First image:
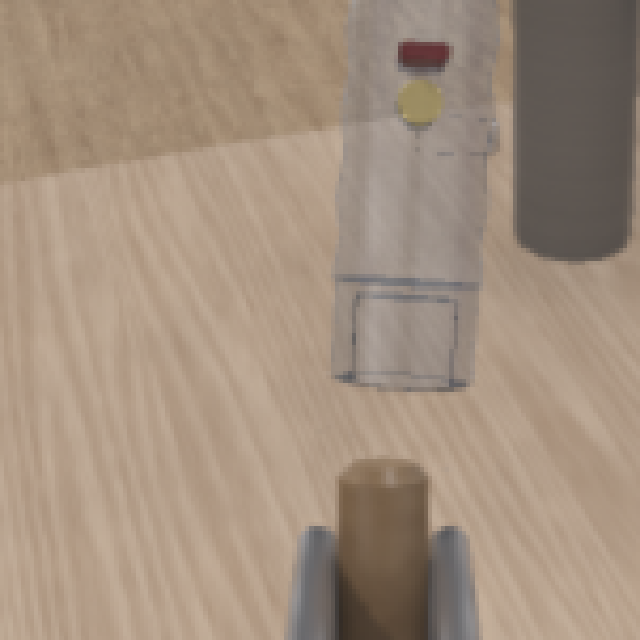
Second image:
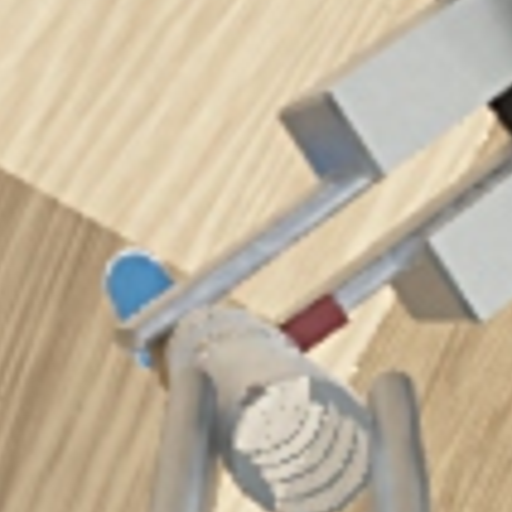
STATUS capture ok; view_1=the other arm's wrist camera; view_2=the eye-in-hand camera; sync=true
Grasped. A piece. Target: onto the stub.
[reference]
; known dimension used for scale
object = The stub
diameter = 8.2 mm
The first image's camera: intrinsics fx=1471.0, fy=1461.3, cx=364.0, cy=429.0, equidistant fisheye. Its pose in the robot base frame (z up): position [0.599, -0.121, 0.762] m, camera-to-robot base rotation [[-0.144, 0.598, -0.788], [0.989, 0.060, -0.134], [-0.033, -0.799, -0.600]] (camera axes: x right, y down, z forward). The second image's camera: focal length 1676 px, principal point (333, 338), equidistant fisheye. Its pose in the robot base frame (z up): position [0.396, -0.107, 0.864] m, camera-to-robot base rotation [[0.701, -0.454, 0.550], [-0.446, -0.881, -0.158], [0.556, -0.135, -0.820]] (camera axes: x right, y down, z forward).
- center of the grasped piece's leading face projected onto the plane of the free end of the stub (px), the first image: (400, 470)
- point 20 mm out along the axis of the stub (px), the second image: (208, 399)
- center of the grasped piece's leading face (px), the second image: (217, 355)
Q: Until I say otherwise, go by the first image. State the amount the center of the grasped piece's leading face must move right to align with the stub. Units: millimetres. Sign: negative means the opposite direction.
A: -1.5
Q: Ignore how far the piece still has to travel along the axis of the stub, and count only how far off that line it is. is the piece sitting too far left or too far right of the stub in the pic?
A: too far right
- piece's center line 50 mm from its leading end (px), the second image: (261, 403)
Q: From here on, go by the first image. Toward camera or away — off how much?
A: 3.8 mm toward the camera.
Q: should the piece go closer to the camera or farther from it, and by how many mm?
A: farther from the camera, 3.8 mm
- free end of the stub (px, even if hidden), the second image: (192, 373)
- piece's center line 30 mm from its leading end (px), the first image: (422, 30)
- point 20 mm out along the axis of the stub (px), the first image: (384, 237)
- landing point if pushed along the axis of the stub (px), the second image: (210, 346)
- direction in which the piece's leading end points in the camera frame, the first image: [-0.06, 0.99, 0.16]
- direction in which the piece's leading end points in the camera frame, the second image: [-0.15, -0.08, 0.99]
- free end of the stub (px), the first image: (383, 463)
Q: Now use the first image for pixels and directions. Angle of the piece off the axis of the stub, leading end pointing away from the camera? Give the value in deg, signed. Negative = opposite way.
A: 0
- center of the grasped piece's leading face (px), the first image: (401, 381)
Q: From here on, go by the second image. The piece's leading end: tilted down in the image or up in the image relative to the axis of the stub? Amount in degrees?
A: down, 3 degrees
